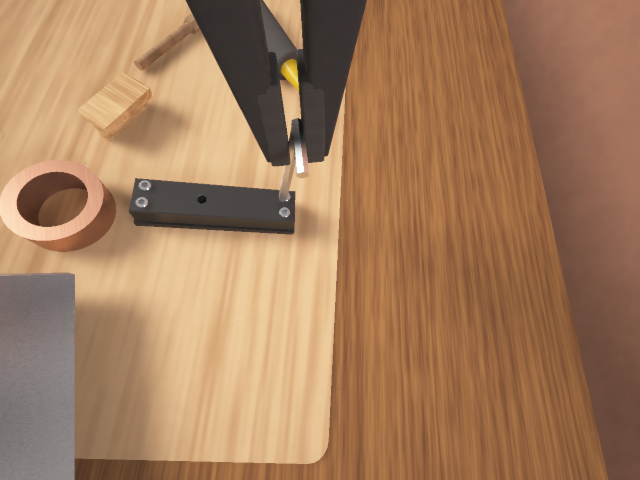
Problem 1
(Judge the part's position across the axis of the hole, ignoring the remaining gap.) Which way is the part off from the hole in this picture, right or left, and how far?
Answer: Right, 39 mm

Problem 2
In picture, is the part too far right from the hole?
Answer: Yes
